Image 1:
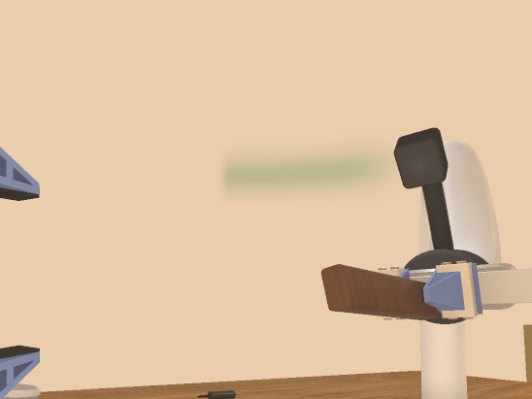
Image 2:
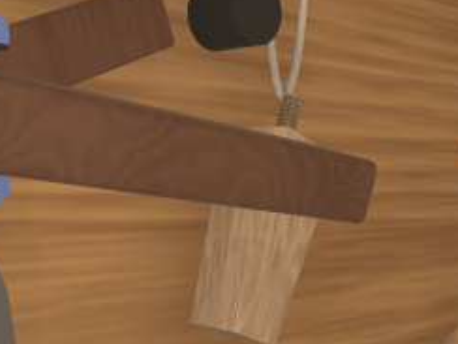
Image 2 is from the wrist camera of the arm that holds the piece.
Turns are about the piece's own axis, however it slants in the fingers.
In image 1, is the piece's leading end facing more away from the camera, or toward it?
toward

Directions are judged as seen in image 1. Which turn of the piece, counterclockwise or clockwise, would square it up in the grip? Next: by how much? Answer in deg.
clockwise, 10°
